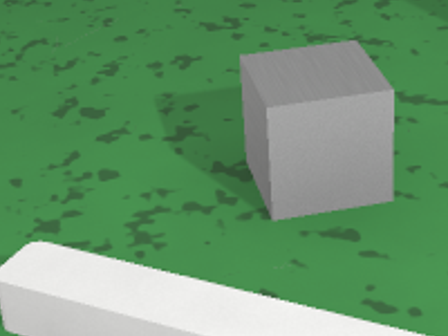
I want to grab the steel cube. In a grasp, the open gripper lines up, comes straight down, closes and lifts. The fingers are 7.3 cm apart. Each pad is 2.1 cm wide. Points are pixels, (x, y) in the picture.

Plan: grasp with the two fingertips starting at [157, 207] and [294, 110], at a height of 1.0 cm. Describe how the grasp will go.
It slips out as the fingers close.
